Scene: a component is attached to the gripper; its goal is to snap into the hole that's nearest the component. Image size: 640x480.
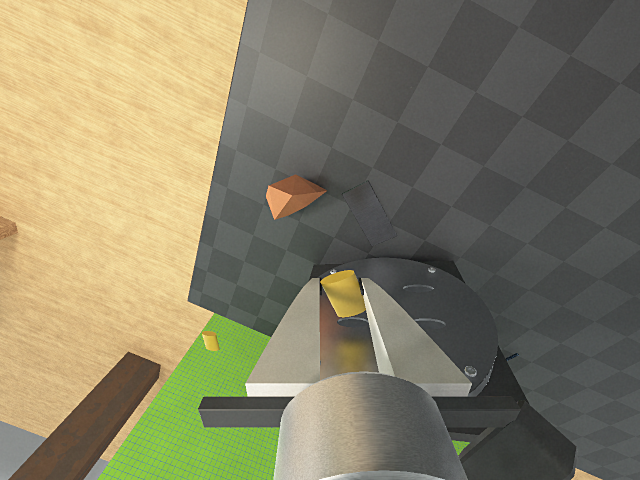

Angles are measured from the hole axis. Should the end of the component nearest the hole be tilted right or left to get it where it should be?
left
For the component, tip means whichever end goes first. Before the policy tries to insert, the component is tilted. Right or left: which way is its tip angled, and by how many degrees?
Right, 12.8 degrees
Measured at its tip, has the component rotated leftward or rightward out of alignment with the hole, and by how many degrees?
Rightward, 12.8°
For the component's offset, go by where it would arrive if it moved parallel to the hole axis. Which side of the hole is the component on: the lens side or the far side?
the lens side
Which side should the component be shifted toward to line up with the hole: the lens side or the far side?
the far side
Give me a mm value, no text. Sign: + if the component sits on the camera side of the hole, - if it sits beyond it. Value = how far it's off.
5.4
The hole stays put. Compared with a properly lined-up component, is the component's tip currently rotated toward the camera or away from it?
The tip is rotated 5.5° away from the camera.
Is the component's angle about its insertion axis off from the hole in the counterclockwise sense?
Yes.
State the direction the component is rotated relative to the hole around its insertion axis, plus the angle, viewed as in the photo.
counterclockwise, 9.6°
